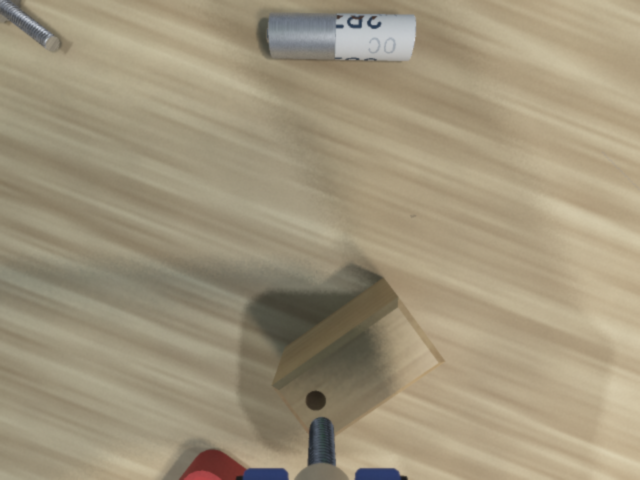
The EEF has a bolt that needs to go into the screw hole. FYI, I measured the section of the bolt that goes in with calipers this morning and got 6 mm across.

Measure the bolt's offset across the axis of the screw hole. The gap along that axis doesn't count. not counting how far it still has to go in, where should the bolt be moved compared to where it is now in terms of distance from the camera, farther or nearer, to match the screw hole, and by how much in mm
farther, 6.7 mm
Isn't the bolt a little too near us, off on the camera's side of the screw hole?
Yes
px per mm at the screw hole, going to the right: 3.2
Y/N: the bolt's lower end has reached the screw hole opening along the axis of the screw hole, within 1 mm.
no
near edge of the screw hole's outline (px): (316, 390)
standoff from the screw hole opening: 23.8 mm
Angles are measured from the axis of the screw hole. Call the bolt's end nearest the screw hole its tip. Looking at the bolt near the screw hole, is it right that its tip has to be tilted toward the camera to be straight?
Yes
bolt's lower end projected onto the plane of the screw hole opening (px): (324, 380)
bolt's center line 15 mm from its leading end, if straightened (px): (319, 474)
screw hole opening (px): (315, 400)
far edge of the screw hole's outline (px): (315, 410)
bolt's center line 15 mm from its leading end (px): (321, 471)
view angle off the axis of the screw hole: 29°
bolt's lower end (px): (321, 428)
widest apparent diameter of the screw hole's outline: 21 px
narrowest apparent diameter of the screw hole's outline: 20 px
